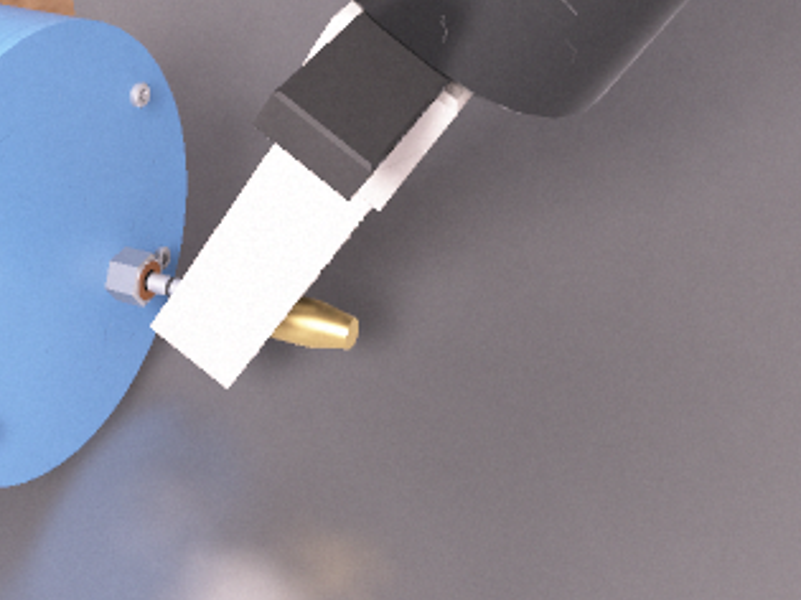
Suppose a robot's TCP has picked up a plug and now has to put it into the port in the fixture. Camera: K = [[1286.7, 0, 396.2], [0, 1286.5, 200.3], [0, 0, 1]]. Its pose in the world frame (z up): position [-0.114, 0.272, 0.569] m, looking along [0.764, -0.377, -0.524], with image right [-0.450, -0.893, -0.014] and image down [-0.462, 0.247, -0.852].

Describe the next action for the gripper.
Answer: It's lined up and straight, so slide it straight in.
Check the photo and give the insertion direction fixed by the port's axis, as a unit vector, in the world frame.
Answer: [0.76, 0.65, 0.00]
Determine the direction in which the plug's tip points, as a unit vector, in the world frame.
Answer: [0.77, 0.64, 0.00]
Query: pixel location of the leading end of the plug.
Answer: (150, 281)
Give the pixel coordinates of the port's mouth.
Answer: (149, 280)
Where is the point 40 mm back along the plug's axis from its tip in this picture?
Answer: (348, 332)
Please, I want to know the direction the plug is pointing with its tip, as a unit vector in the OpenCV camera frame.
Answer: [-0.92, -0.20, 0.34]
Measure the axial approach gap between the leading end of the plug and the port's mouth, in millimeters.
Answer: 0.2 mm
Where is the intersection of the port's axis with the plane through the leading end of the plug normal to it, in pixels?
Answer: (150, 280)
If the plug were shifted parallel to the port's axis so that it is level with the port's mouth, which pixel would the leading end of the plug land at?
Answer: (149, 281)
